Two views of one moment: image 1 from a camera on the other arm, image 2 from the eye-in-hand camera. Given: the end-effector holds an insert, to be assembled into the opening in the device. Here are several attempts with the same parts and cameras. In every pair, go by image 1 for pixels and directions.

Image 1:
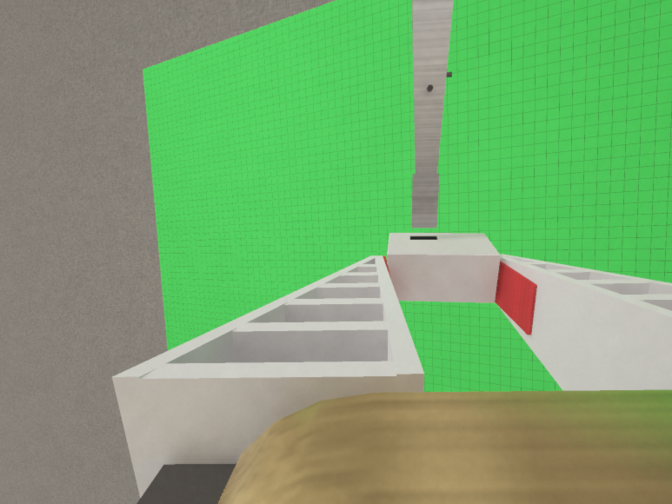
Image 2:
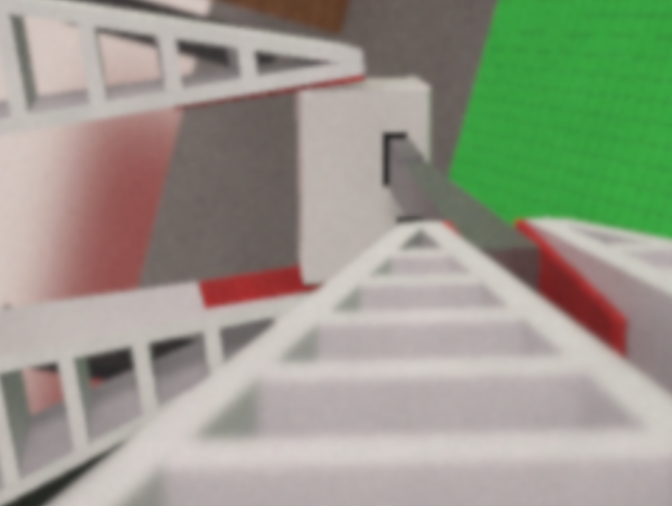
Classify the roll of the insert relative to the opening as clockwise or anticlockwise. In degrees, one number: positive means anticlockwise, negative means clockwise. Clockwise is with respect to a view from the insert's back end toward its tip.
0
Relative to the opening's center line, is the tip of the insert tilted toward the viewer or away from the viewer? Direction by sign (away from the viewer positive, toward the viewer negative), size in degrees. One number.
0
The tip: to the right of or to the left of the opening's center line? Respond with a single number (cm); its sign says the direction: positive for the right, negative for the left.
0.0
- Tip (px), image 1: (423, 226)
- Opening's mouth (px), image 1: (423, 237)
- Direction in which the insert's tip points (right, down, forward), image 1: [0.03, 0.93, 0.37]

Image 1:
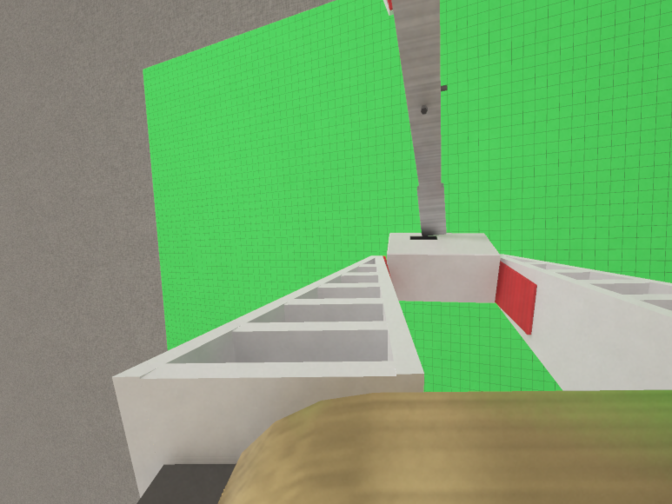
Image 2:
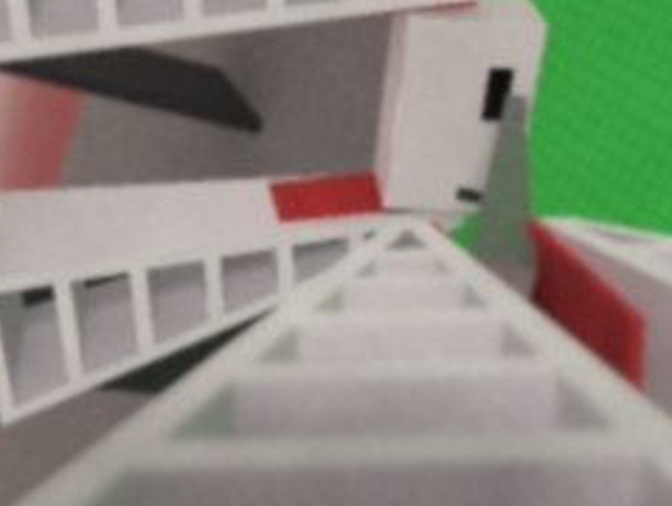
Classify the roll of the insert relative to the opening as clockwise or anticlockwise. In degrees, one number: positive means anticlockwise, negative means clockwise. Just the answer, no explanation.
-4
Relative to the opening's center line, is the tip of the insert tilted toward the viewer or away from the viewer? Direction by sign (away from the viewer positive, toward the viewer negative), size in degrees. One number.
15
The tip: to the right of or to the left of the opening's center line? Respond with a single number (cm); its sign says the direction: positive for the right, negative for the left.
0.4
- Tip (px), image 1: (433, 232)
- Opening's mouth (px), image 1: (423, 237)
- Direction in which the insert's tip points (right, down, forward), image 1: [0.19, 0.80, 0.57]

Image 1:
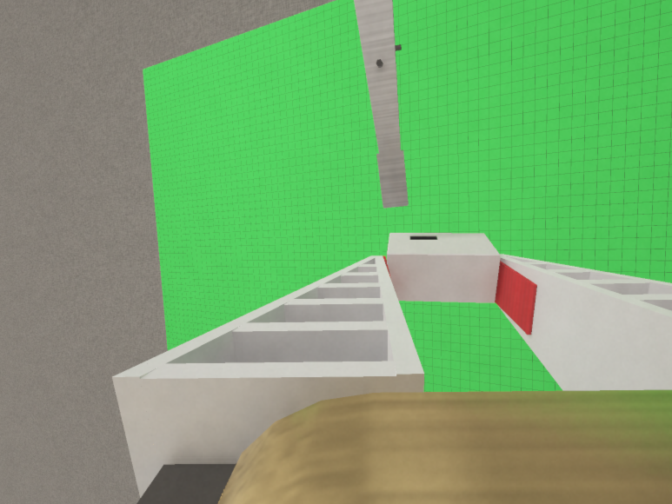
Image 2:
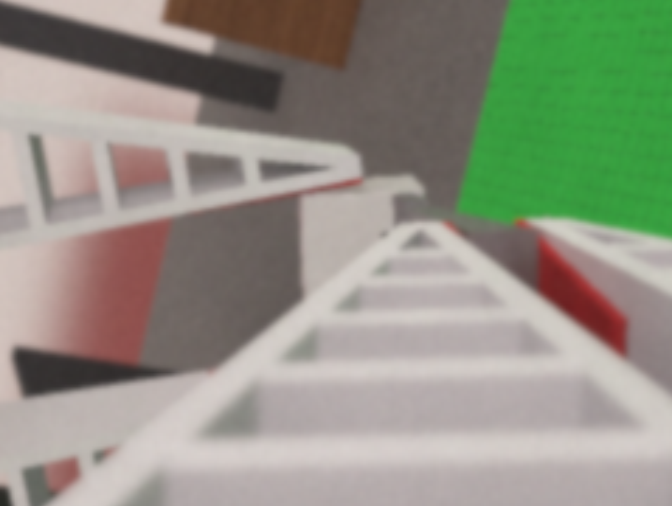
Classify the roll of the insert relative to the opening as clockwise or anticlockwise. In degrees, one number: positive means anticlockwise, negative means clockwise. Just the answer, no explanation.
-1
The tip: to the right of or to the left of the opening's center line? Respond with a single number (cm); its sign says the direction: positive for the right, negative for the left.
-1.0
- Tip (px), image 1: (395, 205)
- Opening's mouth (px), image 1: (423, 237)
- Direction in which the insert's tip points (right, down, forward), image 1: [0.14, 0.92, 0.36]
